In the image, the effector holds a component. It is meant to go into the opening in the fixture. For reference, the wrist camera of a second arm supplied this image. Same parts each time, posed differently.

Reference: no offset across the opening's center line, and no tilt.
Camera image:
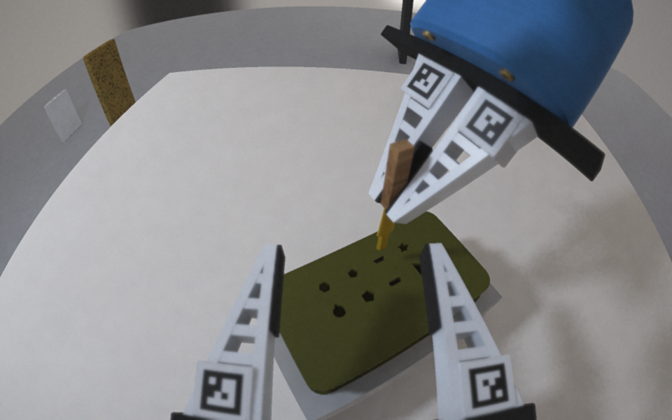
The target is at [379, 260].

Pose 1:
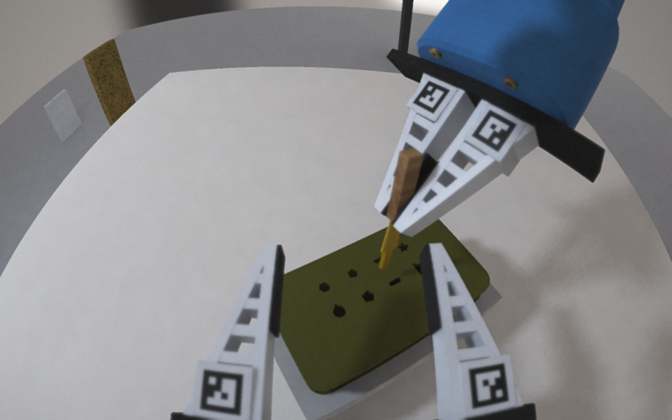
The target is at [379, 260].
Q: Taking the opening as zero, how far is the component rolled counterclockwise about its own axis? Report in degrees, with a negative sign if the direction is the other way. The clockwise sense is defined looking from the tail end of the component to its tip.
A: 1

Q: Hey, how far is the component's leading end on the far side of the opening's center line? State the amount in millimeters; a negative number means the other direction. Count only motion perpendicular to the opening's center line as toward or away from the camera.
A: -8.6

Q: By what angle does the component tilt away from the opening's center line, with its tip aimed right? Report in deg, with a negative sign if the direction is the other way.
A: 0

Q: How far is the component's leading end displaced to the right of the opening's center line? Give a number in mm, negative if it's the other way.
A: 3.1

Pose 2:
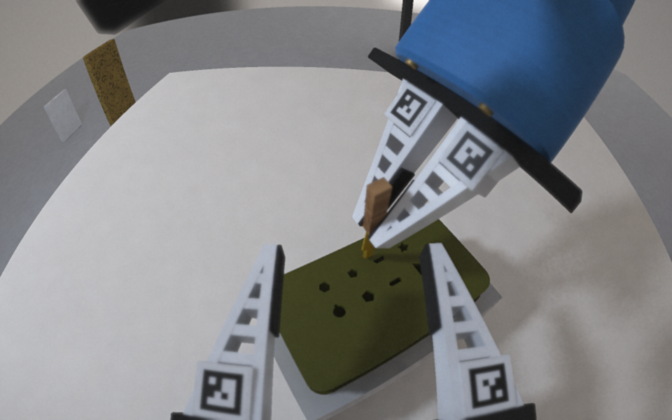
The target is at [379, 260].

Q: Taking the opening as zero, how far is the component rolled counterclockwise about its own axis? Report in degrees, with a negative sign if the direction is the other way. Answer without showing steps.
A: 0

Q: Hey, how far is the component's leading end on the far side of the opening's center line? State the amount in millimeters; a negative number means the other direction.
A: 0.3

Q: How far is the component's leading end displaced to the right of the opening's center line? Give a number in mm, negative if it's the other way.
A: -5.8

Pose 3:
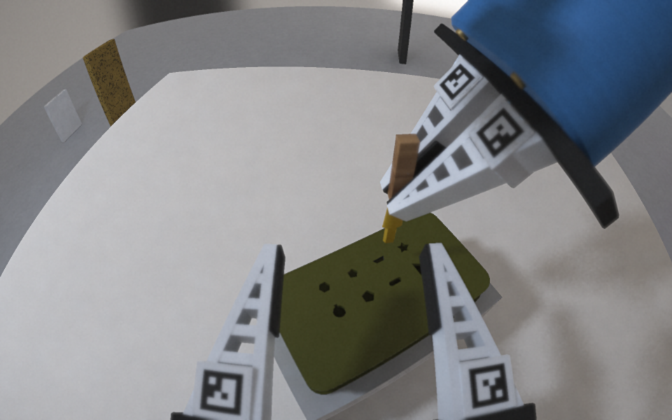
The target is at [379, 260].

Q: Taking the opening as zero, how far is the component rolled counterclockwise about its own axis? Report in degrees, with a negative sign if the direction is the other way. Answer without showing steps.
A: -22

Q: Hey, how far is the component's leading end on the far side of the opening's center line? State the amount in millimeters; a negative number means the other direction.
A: 2.3

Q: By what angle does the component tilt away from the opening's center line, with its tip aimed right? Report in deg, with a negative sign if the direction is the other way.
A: 1

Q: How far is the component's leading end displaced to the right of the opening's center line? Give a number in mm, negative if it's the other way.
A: 2.6

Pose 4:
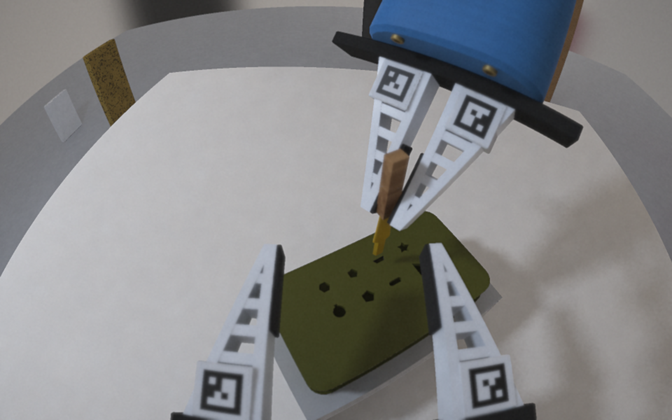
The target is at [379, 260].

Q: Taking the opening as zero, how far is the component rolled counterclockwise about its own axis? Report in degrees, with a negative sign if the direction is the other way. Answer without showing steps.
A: 1

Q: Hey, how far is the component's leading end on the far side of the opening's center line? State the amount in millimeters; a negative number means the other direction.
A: -1.8

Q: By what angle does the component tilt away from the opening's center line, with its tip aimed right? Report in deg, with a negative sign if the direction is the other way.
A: 0

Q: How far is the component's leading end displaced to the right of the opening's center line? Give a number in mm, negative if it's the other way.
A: -1.2

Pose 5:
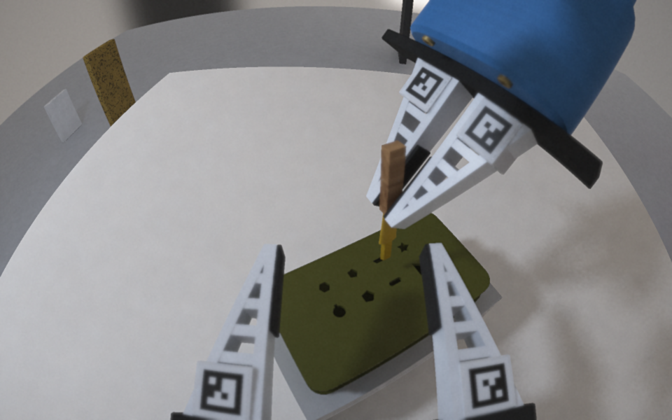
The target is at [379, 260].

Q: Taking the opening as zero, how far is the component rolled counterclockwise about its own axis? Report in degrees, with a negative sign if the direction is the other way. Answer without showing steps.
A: -1

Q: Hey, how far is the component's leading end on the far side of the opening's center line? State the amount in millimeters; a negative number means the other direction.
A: -4.1

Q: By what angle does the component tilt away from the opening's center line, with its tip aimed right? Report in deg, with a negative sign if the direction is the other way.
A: 6

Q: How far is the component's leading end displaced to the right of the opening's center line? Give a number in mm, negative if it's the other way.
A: 3.0

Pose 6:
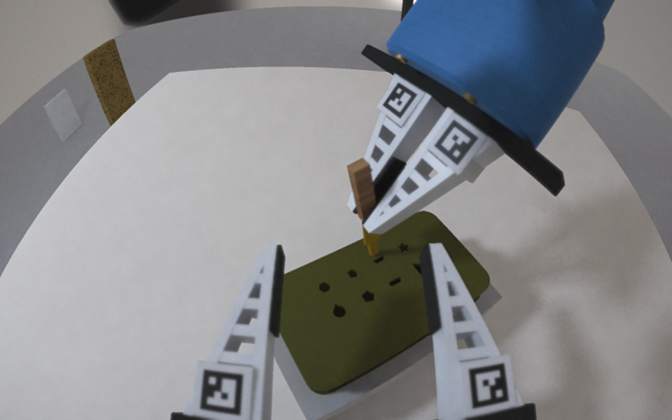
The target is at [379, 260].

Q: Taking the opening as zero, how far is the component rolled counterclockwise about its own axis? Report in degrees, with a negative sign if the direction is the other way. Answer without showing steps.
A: 0

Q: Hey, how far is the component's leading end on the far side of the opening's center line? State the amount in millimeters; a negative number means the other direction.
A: 3.0

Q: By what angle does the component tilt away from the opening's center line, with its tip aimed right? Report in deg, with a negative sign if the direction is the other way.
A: 11

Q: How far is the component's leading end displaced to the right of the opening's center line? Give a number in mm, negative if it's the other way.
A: -2.9
